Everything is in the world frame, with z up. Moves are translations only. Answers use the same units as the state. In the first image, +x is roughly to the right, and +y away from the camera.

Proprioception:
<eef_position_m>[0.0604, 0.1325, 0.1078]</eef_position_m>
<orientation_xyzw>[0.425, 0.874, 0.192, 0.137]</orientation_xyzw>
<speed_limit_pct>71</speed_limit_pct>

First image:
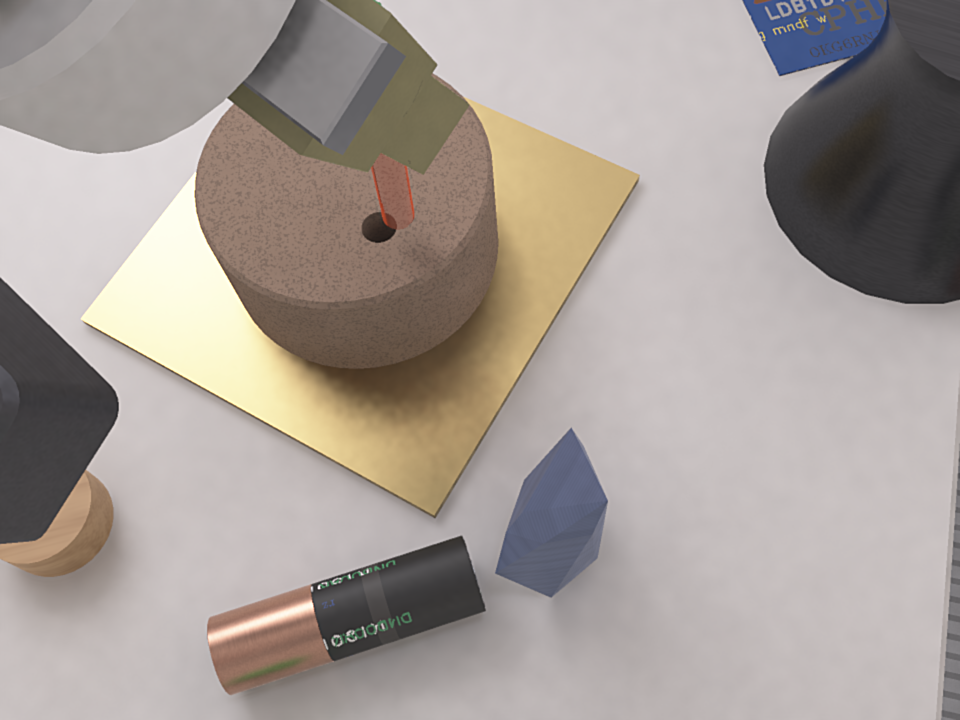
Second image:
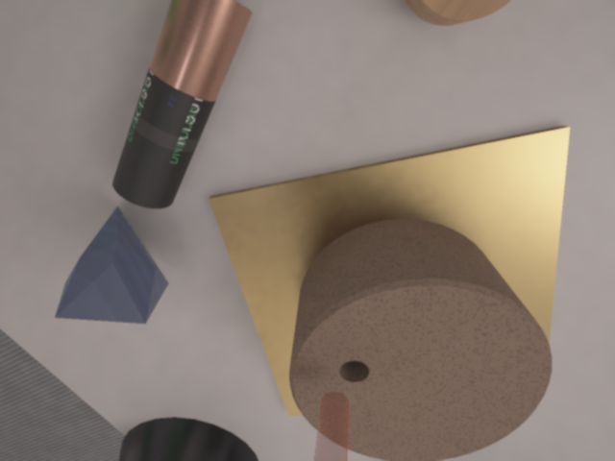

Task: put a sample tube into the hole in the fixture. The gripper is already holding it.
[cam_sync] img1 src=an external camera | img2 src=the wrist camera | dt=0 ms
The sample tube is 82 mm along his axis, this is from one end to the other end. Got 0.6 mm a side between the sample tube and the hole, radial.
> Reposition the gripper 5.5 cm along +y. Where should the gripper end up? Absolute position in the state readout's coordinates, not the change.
[0.0604, 0.1875, 0.1078]
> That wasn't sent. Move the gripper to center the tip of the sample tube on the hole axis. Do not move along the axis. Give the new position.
[0.0543, 0.1354, 0.1078]
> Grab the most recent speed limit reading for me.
71%
